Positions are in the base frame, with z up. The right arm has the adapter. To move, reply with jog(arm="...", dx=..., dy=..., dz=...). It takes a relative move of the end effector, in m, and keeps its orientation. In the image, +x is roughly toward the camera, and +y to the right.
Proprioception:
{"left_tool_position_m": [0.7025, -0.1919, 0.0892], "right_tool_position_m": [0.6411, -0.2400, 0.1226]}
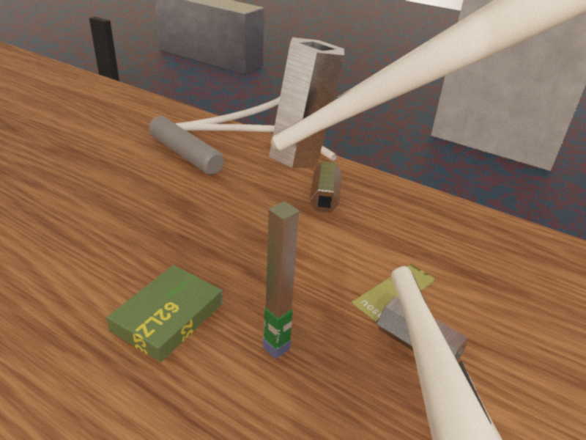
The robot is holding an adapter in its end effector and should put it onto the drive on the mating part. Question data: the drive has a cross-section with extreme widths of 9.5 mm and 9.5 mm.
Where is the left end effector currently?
[0.7025, -0.1919, 0.0892]

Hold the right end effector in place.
jog(arm="right", dx=0.0000, dy=0.0000, dz=0.0000)

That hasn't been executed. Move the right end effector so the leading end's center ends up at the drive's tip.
jog(arm="right", dx=-0.0028, dy=-0.0027, dz=-0.0268)
